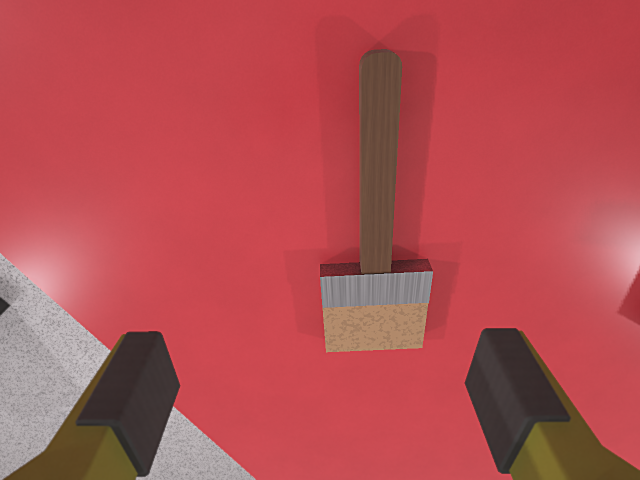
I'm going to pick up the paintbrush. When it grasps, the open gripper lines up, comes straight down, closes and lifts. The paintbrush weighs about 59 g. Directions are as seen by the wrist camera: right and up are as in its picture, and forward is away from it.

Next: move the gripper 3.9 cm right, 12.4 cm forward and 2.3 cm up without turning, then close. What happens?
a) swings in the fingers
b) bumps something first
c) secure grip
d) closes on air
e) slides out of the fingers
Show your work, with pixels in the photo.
Open fingertips: [314, 257] and [451, 256]
Their height above the table: 0.5 cm
Way in: clear.
The fingers overlap it by 0.8 cm from their tips.
Width at the pads: 6.9 cm
Once gripped, the pads press on it head-on.
Weight: about 59 g
Center of mass: [374, 270], 0.5 cm horizontally from the middle of where it's gripped
The pads can hold that.
Answer: c

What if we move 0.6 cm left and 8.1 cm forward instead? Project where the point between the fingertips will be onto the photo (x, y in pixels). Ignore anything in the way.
[308, 306]

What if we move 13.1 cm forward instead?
[320, 292]

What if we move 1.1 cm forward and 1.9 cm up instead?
[321, 285]

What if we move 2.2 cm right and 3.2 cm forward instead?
[381, 330]
